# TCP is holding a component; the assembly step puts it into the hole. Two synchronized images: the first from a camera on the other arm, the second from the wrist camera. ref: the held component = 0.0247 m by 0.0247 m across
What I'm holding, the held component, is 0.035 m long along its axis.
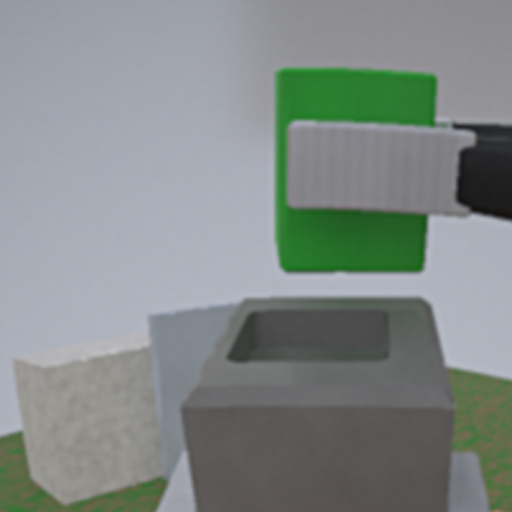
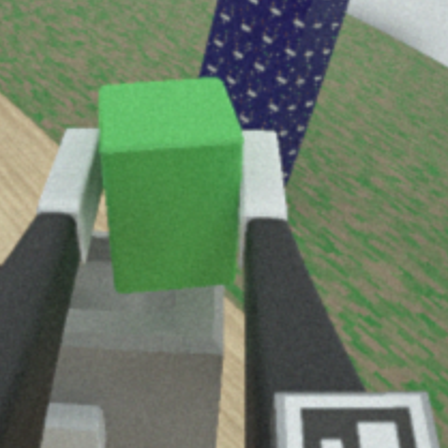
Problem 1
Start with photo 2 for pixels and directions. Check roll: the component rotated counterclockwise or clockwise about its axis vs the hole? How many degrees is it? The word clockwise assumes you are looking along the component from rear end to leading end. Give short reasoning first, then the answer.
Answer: Across its leading end, its midline runs from [115, 255] to [223, 246]
Matched to the hole, that would run from [116, 249] to [224, 252]
So it's rolled about 10° counterclockwise
Answer: 10 degrees counterclockwise
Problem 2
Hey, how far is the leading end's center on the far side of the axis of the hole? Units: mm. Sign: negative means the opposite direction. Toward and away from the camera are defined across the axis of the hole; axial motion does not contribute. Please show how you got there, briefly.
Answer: Photo 2: leading end at [170, 251], hole at [121, 271]
Photo 1: leading end at [344, 255], hole at [312, 332]
Let g be the gap along the axis, d the offset away from photo 2's camera, and s the offset to the right in photo 2
s ≈ 10.9 mm
In photo 2 it looks 3.7 mm out along the axis: 0.76 g + 0.65 d - 0.03 s = 3.7
In photo 1 it looks 6.5 mm across the axis (right is positive): -1.0 d - 0.03 s = 6.5
Solving: g = 11.1 mm, d = -6.8 mm
Answer: -6.8
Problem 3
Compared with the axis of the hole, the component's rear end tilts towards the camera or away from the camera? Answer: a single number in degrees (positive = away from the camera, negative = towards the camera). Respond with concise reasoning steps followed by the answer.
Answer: If it were straight, the component would be seen about 51° from end-on
It's seen about 48° from end-on
Its rear end leans 51 - 48 = 3° towards the camera, so its leading end points away from the camera
Answer: -3
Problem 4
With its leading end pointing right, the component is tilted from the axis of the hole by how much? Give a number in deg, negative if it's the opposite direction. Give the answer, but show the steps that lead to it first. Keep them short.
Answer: Leading end at [170, 251]
30 mm back along its center line: [166, 130]
If it were straight, that would be at [168, 126]
The difference has a component of 2.2 px left
At about 5.33 px/mm, that's 2.2 / 5.33 = 0.4 mm
Its rear end leans asin(0.4 / 30) = 1° that way, so its leading end points right
Answer: 1
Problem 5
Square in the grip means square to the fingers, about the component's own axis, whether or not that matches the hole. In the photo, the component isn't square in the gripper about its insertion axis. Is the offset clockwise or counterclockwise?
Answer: Counterclockwise
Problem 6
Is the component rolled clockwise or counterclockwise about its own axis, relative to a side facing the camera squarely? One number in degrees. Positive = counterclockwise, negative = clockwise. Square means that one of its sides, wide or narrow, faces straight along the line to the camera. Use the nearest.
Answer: 5
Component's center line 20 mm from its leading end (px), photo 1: [348, 149]
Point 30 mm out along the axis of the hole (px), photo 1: [305, 162]
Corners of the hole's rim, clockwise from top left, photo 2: [76, 235], [181, 239], [175, 313], [55, 307]
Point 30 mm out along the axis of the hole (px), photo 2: [114, 160]
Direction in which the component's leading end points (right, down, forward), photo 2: [0.03, 0.78, 0.63]
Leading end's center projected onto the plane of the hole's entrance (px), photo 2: [170, 289]
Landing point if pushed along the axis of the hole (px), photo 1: [346, 311]
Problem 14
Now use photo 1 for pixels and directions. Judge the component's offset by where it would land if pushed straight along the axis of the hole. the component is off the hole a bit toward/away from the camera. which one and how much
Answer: away, 11.3 mm
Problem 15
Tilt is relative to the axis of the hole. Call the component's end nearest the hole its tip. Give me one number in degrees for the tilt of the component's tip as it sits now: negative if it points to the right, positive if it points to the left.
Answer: +3°
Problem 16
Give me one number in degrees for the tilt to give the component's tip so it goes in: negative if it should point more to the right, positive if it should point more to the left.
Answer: -3°
